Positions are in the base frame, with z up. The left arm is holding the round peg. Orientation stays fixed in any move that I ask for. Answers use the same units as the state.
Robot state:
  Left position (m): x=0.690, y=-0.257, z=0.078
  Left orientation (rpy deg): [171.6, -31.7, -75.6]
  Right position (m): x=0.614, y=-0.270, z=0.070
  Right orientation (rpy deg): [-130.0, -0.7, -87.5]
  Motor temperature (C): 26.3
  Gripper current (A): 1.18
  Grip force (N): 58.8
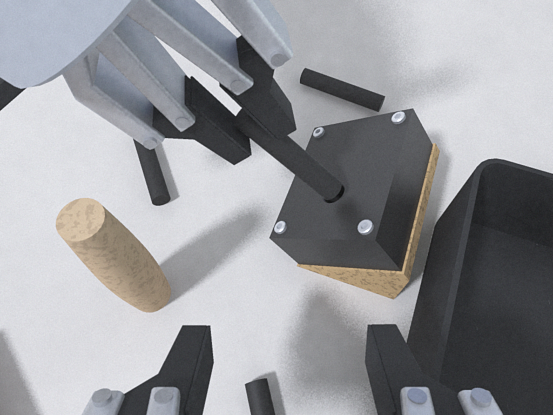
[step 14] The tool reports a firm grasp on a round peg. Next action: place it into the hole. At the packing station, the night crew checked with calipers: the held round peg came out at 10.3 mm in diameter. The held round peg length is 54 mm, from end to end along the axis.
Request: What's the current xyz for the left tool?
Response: x=0.690, y=-0.257, z=0.078
